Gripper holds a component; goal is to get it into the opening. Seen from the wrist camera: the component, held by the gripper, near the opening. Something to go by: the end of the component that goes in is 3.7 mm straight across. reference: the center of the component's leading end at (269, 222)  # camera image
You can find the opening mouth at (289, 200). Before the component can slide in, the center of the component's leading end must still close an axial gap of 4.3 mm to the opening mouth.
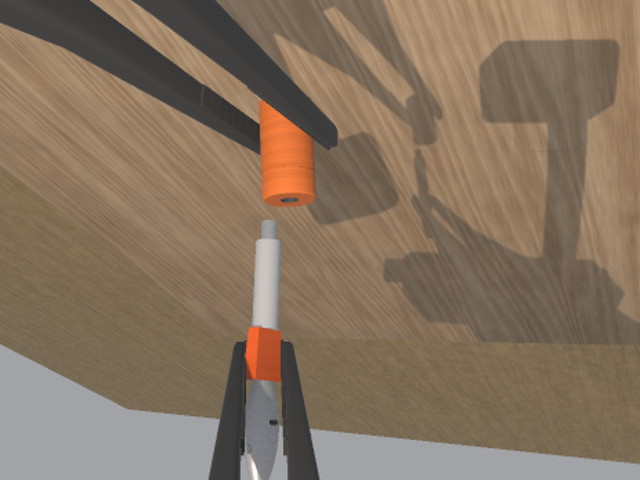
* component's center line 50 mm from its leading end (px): (260, 442)
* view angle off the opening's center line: 74°
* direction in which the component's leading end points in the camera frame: [0.04, -0.98, 0.17]
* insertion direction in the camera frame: [-0.04, -0.99, 0.12]
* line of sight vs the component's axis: 73°
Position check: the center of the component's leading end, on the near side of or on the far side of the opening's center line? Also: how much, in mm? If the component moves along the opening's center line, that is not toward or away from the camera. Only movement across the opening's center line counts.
far side, 2.4 mm
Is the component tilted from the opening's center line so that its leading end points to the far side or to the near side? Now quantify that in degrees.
far side, 3°
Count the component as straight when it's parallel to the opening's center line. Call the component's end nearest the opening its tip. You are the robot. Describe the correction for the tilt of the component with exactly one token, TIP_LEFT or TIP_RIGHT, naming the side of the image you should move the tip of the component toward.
TIP_LEFT
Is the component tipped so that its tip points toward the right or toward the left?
Its tip points toward the right.
